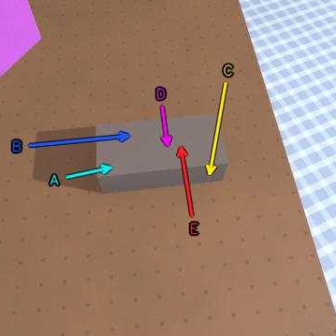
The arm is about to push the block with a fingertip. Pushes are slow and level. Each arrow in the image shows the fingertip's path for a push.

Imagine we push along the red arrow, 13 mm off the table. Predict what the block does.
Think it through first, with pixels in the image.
The push goes from (191, 215) to (181, 147).
In the image, it goes mostly up.
The center of mass is at (160, 153).
The push's line passes right of the center of mass.
Pushing up, right of the center of mass, turns it counterclockwise.
Answer: It slides, and turns counterclockwise by about 40° (seen from above).
